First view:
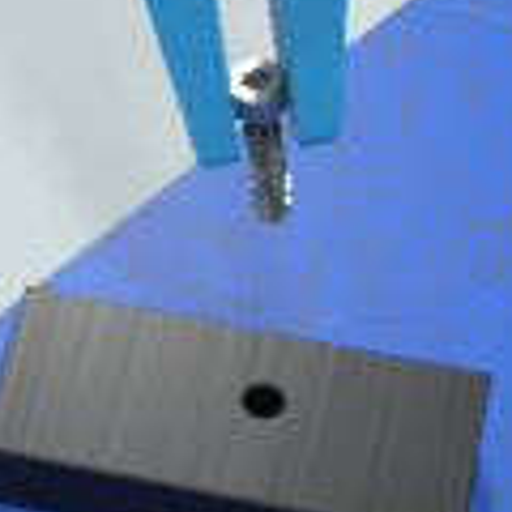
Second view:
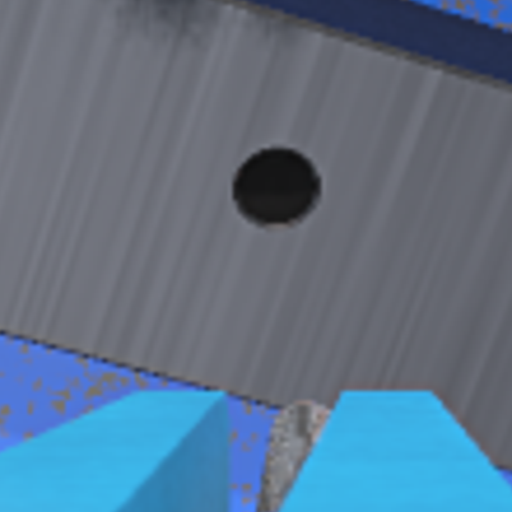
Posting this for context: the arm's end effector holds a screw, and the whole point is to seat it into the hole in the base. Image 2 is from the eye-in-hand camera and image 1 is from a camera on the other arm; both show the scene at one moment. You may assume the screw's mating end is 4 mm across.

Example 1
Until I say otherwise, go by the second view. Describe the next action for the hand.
Tilt the screw's tail end 9 deg right and 4 deg away from the camera, pivoting on its tip. Move the screw 1.6 mm right. Then slide it straight in.
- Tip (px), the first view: (272, 211)
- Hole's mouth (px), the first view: (263, 400)
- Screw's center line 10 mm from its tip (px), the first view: (264, 146)
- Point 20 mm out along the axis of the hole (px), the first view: (275, 303)
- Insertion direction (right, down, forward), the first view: [0.00, 0.43, 0.91]
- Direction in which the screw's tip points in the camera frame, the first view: [0.16, 0.44, 0.88]
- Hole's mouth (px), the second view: (276, 188)
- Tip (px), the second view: (306, 433)
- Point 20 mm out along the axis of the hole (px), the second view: (306, 310)
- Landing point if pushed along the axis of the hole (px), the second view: (252, 190)
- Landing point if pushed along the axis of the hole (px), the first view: (251, 402)
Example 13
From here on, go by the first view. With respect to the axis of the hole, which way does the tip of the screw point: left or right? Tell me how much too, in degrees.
9 deg right
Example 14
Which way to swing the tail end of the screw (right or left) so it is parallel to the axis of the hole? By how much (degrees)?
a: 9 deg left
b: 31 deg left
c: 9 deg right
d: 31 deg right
c
